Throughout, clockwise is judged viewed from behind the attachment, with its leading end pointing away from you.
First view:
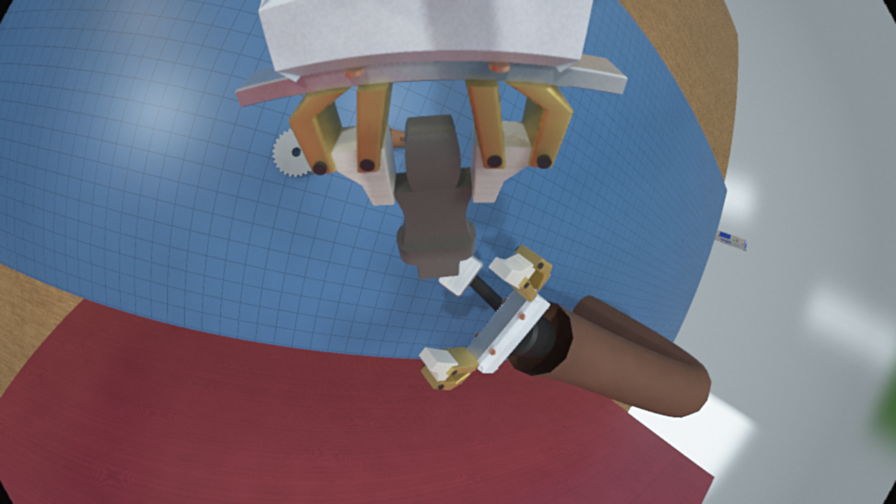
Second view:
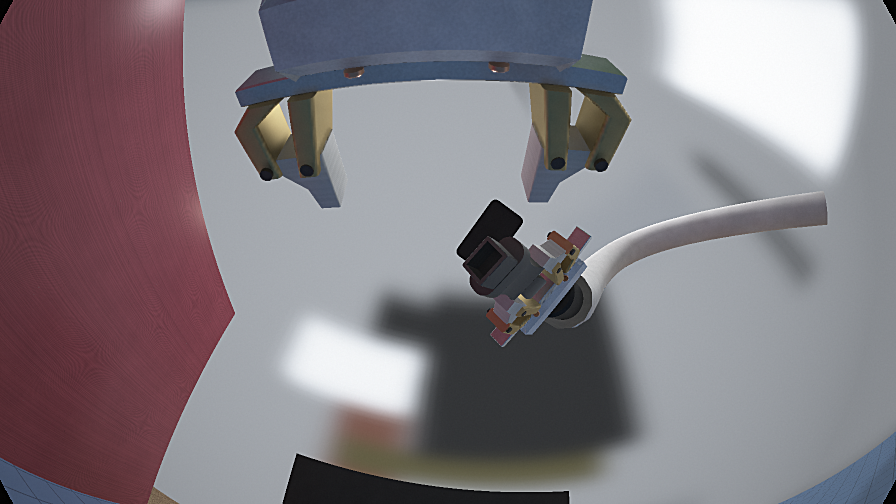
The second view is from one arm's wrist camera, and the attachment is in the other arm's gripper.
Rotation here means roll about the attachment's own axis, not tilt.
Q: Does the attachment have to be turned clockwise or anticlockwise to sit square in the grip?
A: clockwise
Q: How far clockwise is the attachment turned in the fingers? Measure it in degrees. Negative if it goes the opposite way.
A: -5
